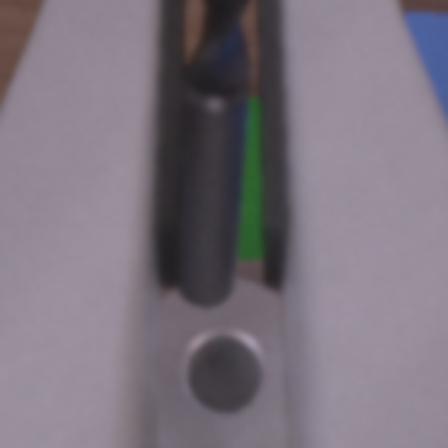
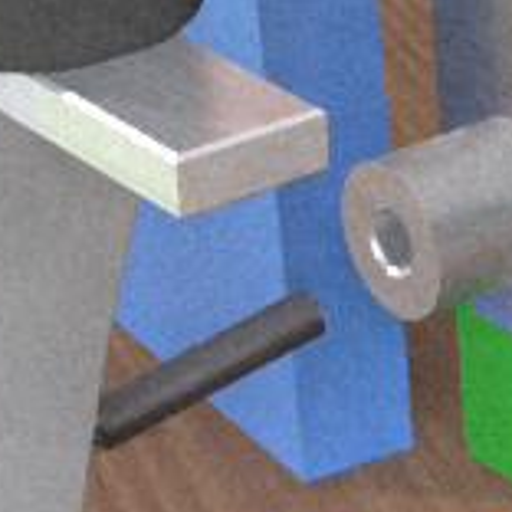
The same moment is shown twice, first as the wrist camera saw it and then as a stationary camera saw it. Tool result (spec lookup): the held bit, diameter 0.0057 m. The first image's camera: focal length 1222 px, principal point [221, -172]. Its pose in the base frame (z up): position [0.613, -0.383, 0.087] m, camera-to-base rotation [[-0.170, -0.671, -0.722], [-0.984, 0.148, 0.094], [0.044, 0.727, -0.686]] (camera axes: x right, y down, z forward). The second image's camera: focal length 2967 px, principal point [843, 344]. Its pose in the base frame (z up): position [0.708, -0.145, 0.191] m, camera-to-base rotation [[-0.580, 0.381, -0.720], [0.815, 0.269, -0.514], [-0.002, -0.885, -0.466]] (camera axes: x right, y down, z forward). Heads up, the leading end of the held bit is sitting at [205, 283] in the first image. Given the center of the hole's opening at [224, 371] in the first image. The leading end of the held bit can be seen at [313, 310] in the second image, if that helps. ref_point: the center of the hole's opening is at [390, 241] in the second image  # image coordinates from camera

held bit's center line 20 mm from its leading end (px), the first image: [212, 148]
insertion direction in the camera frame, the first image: [-0.02, 0.69, 0.73]
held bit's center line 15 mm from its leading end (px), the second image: [200, 371]
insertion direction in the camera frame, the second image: [0.73, -0.32, 0.61]
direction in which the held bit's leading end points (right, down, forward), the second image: [0.73, -0.45, 0.51]
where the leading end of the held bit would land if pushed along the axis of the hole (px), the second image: [402, 276]
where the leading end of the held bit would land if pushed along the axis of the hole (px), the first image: [203, 333]

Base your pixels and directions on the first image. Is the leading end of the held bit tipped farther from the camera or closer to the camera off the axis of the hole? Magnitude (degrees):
9 degrees closer

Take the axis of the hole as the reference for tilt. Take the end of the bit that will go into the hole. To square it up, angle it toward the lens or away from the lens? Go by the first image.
Away from the lens

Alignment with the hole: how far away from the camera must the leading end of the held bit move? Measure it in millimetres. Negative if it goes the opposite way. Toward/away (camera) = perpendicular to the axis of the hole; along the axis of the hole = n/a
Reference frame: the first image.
-3.6

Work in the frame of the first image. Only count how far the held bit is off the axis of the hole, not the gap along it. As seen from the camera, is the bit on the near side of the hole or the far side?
far
